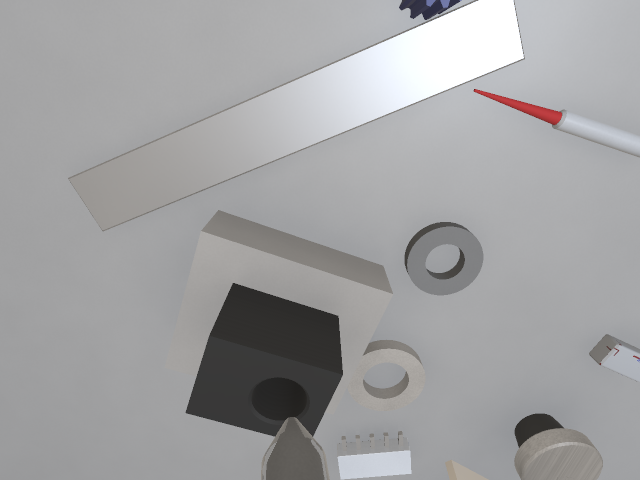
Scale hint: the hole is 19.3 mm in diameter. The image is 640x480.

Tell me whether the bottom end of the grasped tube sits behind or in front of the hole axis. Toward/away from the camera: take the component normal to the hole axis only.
in front

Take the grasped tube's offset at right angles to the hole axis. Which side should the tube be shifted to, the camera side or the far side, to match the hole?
The far side, 2.8 mm.

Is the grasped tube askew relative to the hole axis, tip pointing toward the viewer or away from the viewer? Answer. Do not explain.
away

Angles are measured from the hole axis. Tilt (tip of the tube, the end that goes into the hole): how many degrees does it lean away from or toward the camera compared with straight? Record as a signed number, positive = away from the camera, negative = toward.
9°

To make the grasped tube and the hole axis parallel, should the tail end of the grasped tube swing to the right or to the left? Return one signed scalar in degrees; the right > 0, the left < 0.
-6

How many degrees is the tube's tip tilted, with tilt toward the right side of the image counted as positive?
-6°

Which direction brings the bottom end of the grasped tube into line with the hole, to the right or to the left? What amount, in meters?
left, 0.0049 m

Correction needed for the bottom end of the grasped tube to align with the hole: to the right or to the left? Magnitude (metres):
left, 0.0049 m

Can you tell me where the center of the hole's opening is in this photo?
(278,401)

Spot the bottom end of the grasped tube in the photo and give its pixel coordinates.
(291,423)

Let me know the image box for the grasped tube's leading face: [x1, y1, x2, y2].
[284, 416, 298, 429]

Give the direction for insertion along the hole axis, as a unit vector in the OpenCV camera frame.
[0.00, -0.37, 0.93]

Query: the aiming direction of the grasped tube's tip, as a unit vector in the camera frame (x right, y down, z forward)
[-0.12, -0.24, 0.96]

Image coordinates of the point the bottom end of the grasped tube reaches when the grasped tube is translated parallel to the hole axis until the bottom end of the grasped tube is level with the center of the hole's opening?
(293,396)
